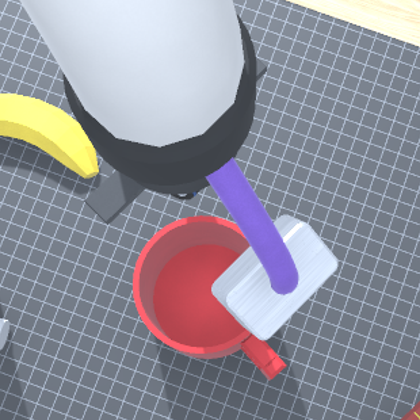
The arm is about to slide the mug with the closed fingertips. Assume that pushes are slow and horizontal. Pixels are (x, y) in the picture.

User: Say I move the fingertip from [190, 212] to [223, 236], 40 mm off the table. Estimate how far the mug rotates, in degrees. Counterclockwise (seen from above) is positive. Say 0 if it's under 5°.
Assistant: -14

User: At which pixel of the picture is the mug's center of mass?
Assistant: [211, 300]

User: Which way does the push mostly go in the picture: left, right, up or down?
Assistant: right
